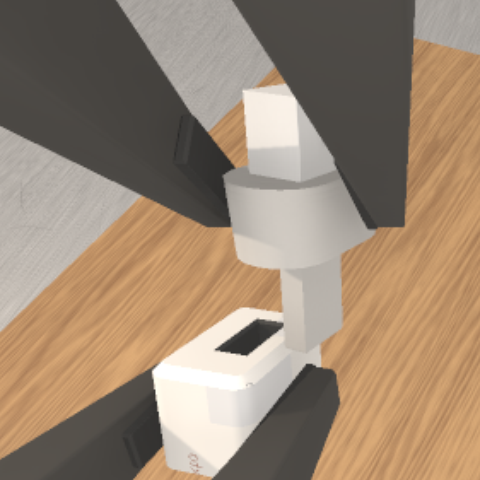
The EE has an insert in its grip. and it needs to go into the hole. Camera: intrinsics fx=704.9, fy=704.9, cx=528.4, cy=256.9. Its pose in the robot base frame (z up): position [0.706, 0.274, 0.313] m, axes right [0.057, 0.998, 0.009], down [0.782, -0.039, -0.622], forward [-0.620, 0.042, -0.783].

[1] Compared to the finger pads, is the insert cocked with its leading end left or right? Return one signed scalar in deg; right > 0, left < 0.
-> -3

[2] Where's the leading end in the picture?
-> (314, 338)

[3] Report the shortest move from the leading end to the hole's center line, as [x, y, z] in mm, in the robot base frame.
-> [-0.9, -12.5, 0.5]

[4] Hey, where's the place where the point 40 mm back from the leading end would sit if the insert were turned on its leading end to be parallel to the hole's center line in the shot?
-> (302, 141)

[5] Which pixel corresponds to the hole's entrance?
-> (252, 336)

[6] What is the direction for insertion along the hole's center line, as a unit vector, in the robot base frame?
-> [0.51, -0.07, -0.86]

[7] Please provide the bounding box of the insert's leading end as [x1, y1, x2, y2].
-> [286, 324, 341, 353]

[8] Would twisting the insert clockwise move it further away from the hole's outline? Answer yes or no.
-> Yes

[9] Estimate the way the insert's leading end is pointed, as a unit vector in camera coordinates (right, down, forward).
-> [-0.07, 0.93, 0.35]

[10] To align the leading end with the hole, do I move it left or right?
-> Left

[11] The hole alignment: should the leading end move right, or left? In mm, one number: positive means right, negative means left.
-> -11.8

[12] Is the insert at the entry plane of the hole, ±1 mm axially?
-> Yes

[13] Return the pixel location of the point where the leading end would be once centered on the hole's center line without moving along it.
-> (252, 335)

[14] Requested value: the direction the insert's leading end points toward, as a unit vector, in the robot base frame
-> [0.51, -0.09, -0.86]

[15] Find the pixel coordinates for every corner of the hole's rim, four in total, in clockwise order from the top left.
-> (218, 349), (258, 320), (283, 324), (246, 353)

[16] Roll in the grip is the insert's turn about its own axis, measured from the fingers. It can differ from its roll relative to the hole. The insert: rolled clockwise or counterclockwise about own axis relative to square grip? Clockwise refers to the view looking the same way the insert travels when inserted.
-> Clockwise

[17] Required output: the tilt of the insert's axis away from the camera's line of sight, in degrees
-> 63 deg

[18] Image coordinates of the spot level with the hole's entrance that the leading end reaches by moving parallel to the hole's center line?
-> (314, 338)
